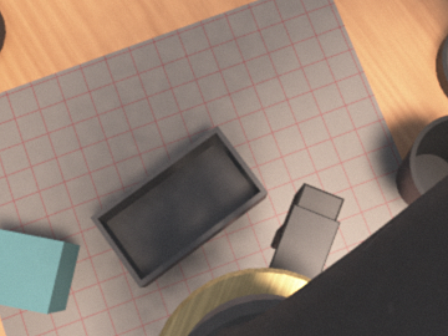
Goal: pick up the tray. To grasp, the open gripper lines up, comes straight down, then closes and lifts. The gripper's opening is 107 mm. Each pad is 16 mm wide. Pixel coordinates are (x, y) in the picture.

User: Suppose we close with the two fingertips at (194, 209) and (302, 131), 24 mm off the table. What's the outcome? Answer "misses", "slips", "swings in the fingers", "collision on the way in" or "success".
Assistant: success
